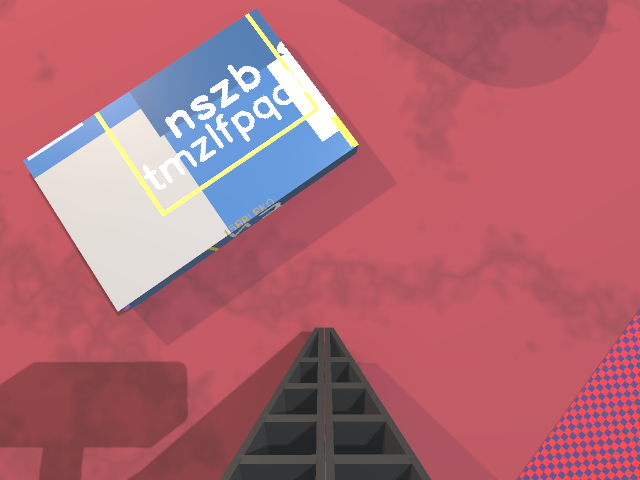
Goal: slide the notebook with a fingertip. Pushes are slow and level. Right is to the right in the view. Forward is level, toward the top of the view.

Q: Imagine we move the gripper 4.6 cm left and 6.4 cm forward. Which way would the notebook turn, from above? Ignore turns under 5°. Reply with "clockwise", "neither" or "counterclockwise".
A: neither
